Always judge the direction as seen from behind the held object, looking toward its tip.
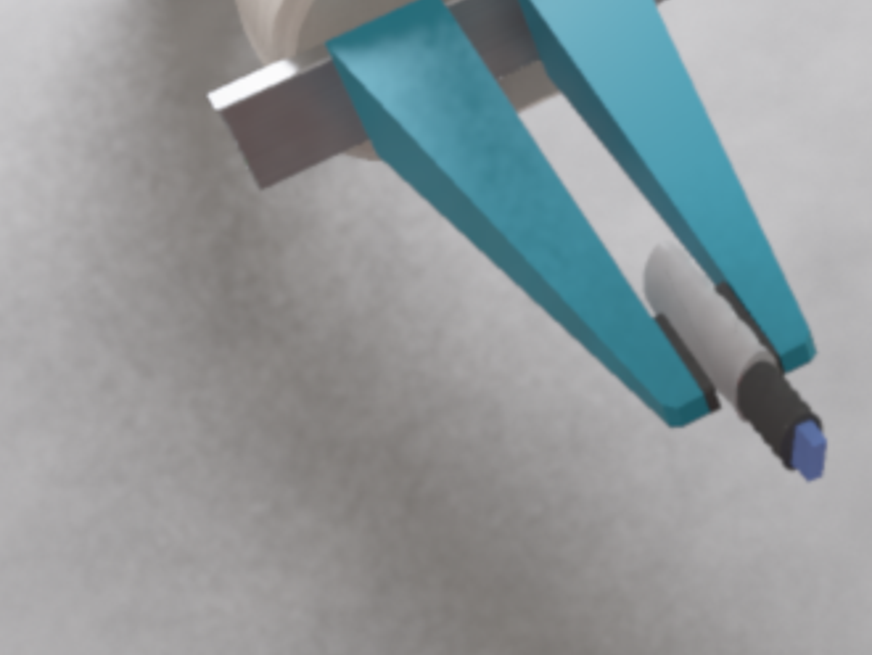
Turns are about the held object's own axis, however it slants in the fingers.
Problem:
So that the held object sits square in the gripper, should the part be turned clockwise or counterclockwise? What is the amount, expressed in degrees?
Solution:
clockwise, 17°
